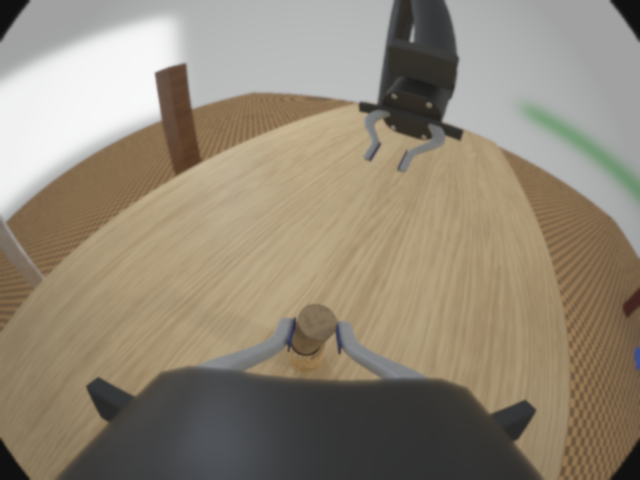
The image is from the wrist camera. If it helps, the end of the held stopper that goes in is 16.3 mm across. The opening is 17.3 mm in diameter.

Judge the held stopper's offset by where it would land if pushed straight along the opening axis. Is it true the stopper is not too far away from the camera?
Yes
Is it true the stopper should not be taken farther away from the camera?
No
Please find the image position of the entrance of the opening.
(305, 341)
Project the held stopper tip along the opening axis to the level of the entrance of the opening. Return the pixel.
(305, 346)
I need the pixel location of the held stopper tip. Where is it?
(305, 341)
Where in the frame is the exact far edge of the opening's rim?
(305, 327)
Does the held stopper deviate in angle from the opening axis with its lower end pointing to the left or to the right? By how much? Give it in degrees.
Left, 13 degrees
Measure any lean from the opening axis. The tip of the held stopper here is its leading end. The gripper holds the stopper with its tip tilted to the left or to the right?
The tip is tilted to the left.
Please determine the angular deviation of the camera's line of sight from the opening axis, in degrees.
22 degrees
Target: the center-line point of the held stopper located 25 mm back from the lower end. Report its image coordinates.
(317, 321)
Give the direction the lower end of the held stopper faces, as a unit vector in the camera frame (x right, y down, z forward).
[-0.27, 0.70, 0.67]
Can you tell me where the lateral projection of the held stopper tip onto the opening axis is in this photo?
(305, 336)
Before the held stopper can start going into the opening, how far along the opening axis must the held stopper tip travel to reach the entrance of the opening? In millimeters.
6.8 mm
